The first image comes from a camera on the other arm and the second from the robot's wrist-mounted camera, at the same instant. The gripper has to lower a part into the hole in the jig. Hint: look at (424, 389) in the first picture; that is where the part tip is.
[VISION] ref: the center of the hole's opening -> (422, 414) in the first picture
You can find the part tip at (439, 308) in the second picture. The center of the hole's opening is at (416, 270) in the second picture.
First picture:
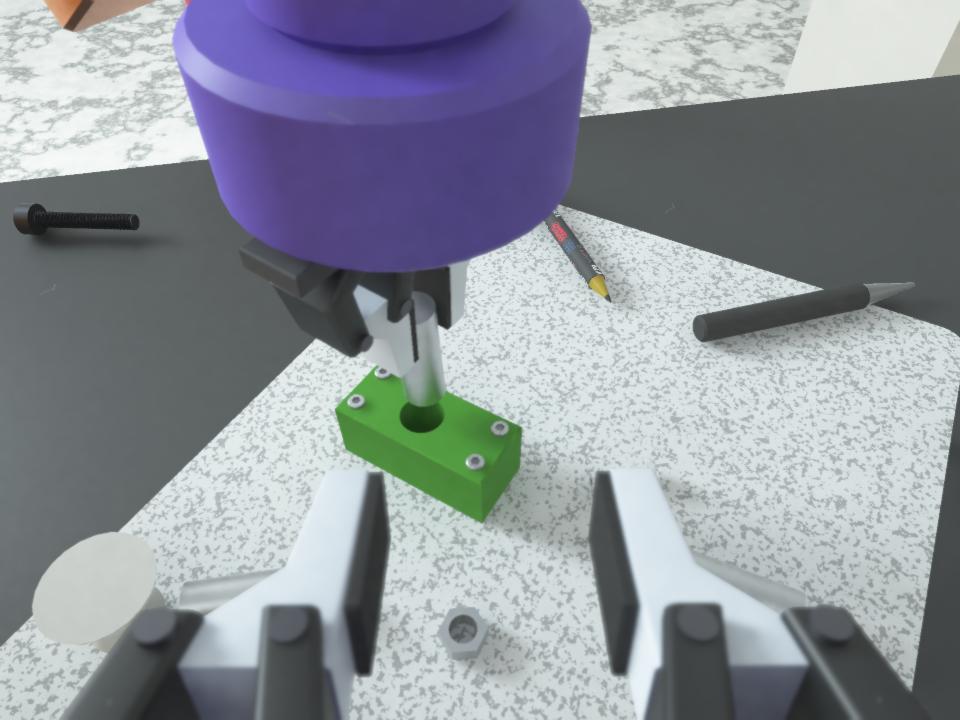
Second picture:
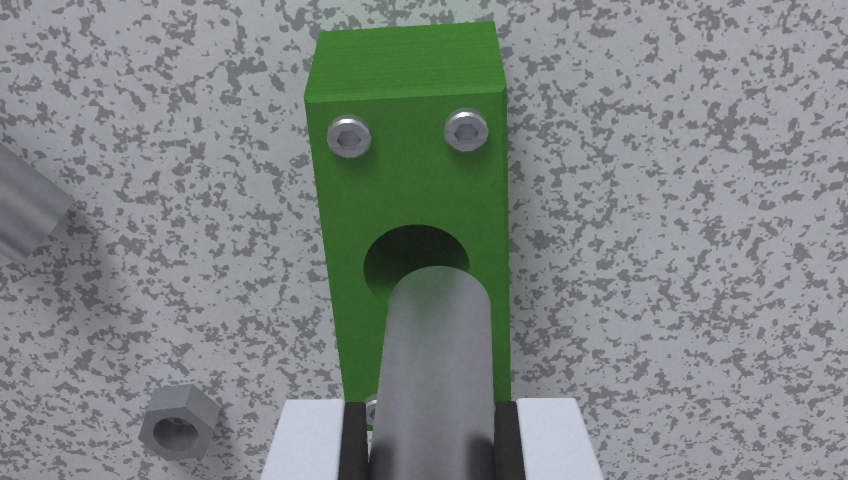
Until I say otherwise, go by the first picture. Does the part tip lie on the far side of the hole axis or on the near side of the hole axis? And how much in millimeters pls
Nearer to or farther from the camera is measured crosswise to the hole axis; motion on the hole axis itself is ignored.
Far side, 3 mm
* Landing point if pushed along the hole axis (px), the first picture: (426, 408)
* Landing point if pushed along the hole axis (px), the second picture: (438, 267)
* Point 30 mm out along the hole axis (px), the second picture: (416, 411)

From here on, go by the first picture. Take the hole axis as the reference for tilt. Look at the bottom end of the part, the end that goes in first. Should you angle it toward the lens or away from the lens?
toward

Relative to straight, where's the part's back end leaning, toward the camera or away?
It's leaning toward the camera.
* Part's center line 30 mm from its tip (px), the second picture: (431, 471)

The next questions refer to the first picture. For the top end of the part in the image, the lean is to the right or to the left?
left
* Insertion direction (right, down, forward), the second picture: [0.00, -0.53, 0.85]
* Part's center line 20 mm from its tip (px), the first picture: (418, 350)
